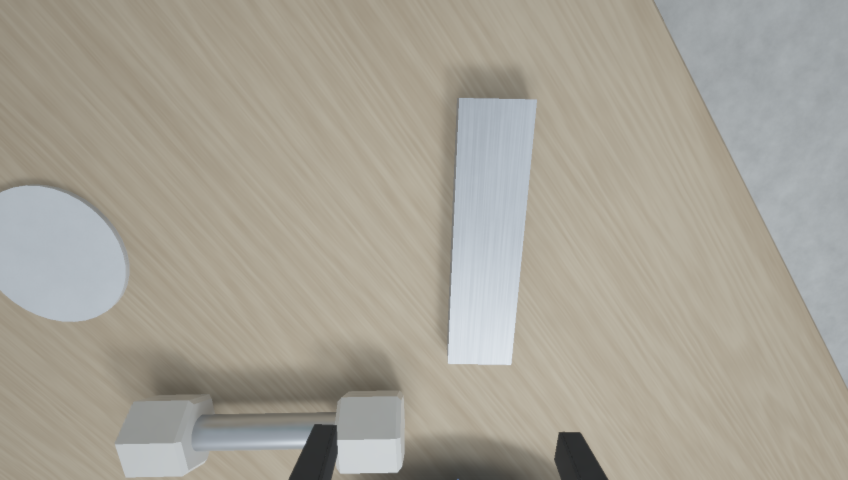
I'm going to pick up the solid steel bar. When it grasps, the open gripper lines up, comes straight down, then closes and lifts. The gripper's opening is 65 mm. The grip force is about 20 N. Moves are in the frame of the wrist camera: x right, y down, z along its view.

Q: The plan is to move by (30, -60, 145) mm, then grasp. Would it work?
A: Yes.
